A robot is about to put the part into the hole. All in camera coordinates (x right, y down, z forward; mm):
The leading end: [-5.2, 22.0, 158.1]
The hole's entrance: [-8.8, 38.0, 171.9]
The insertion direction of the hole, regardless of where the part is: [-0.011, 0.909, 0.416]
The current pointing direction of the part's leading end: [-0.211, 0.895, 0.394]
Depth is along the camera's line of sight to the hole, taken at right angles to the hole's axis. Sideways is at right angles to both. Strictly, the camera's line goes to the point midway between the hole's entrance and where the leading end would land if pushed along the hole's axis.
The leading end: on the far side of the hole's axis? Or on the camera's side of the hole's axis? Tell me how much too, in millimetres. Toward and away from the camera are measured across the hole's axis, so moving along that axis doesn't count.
Camera's side, 6.1 mm
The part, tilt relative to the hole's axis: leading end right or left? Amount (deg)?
Left, 12 deg
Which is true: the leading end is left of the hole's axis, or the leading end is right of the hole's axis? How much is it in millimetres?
Right, 3.1 mm
